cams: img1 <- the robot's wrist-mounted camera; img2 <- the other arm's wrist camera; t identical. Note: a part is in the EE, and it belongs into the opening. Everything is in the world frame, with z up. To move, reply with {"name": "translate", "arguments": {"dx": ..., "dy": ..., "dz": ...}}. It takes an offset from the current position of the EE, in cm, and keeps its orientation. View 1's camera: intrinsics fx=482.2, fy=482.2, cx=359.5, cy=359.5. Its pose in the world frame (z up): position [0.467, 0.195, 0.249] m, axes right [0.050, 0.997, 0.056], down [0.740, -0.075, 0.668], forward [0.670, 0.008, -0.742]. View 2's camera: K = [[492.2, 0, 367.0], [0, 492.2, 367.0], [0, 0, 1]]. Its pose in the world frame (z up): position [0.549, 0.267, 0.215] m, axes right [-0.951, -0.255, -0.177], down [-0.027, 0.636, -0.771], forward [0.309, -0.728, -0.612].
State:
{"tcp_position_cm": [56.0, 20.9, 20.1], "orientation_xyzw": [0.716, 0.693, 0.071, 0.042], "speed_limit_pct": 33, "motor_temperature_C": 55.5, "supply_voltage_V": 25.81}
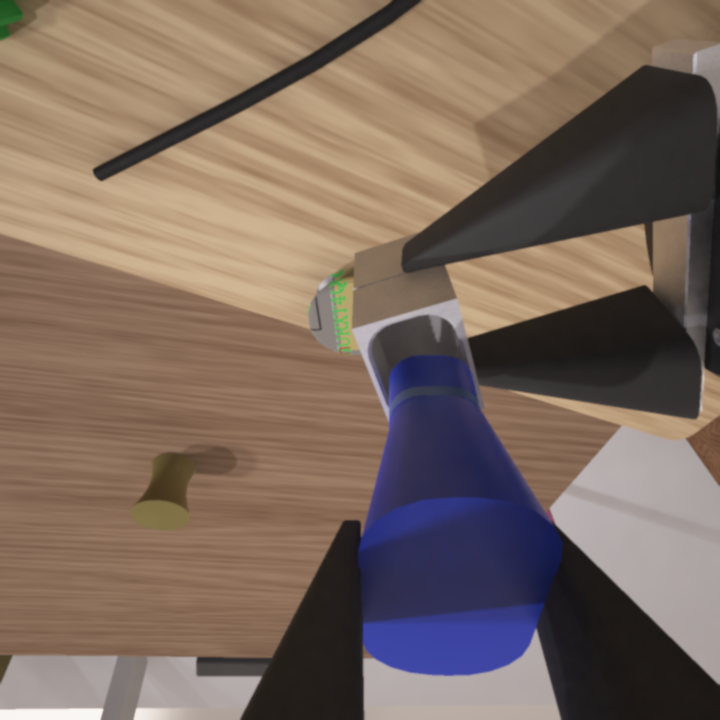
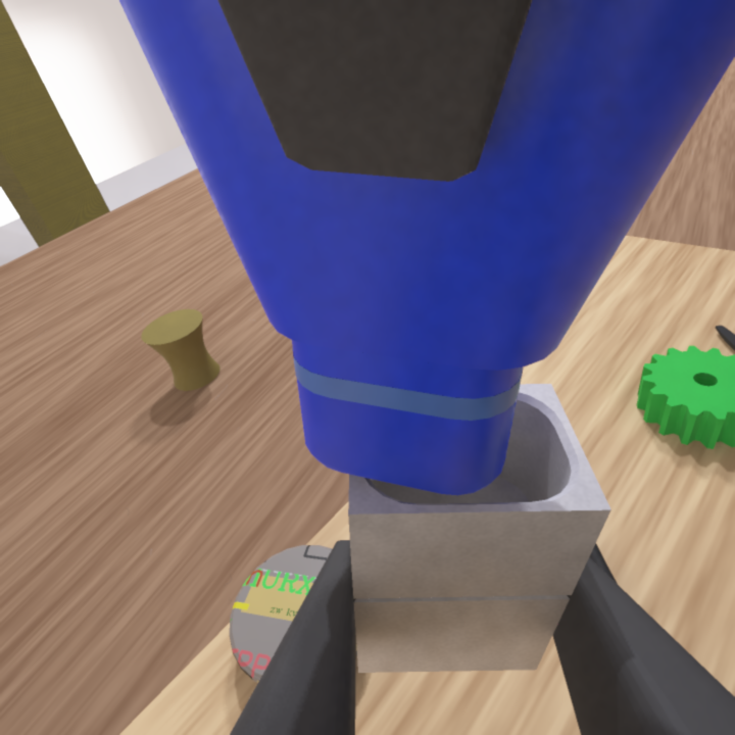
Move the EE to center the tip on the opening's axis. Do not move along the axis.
{"name": "translate", "arguments": {"dx": -0.9, "dy": -0.2, "dz": -0.1}}
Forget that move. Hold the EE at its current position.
{"name": "translate", "arguments": {"dx": 0.0, "dy": 0.0, "dz": 0.0}}
